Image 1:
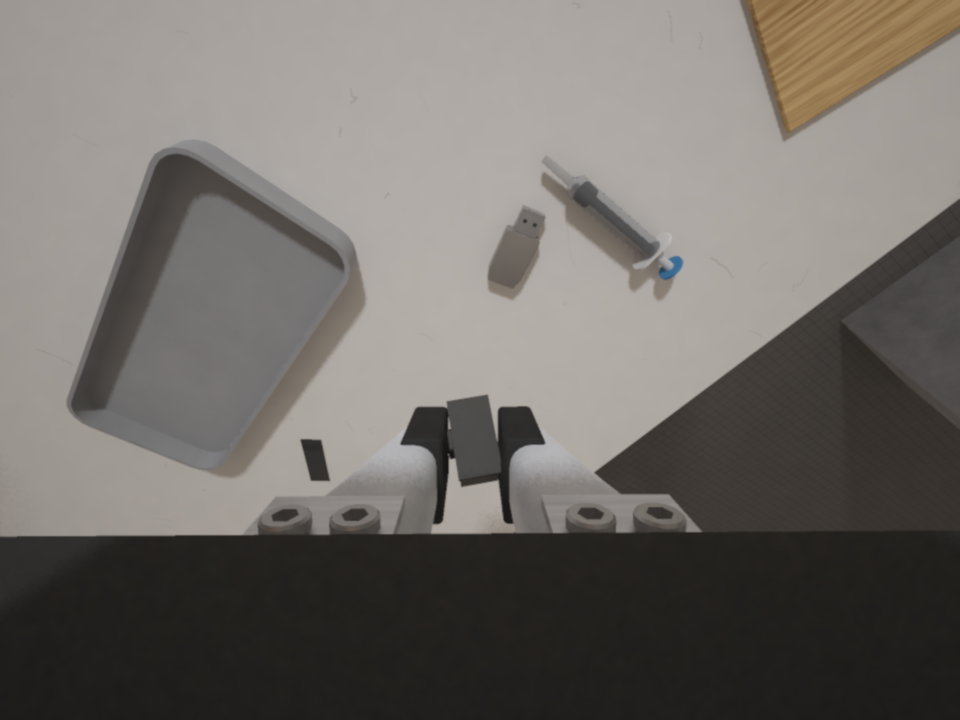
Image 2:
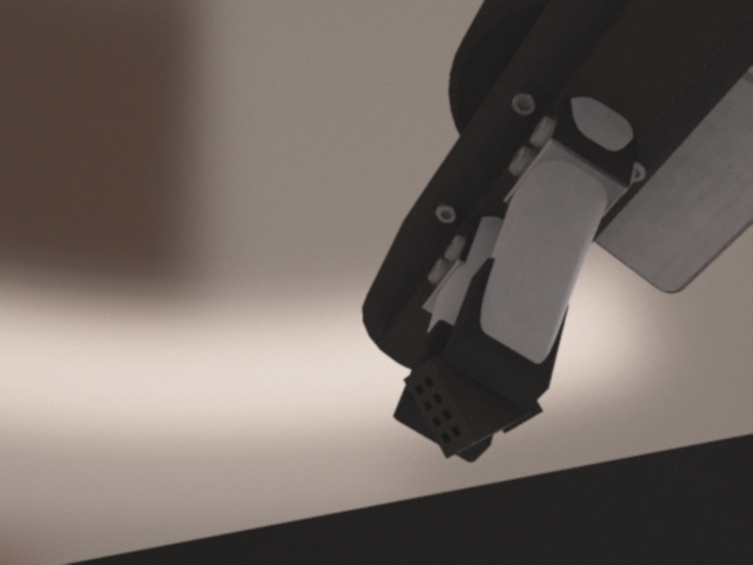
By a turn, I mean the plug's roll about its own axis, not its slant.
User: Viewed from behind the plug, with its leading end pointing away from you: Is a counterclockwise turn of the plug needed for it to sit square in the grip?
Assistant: No
